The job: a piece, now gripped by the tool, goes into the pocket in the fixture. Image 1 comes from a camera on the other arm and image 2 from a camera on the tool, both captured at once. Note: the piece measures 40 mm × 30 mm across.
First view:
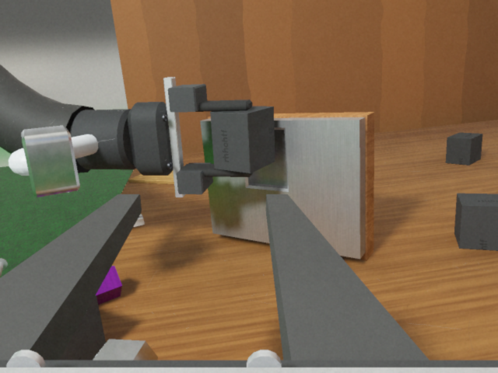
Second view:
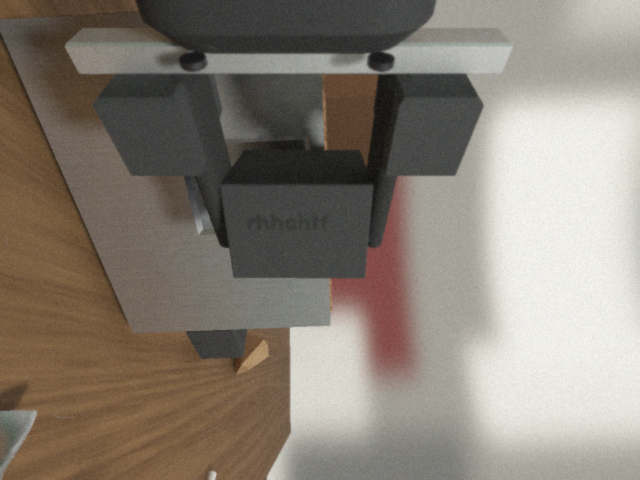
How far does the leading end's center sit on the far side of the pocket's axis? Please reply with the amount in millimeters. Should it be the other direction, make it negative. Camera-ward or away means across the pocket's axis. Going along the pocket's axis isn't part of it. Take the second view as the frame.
-8.5
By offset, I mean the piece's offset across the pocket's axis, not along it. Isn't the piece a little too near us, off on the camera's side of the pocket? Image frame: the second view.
Yes
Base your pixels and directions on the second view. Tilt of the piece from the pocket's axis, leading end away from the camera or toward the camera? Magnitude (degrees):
0 deg
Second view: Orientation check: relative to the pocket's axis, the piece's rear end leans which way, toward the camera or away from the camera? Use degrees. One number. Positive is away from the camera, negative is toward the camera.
0
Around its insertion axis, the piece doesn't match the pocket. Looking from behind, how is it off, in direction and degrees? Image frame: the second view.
Clockwise by 3°
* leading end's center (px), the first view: x=256, y=133
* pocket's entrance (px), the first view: x=264, y=159
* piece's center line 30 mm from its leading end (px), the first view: x=234, y=141
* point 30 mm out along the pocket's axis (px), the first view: x=243, y=168
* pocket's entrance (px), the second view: x=249, y=189
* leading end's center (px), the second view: x=303, y=190
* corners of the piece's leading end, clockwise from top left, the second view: x=244, y=149, x=359, y=149, x=354, y=226, x=252, y=226
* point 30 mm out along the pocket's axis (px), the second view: x=233, y=224
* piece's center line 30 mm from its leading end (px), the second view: x=298, y=227
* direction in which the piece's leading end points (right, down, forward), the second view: [0.00, -0.50, 0.86]
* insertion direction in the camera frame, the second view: [0.00, -0.51, 0.86]
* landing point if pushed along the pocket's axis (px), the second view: x=303, y=183
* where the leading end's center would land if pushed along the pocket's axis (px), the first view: x=261, y=131
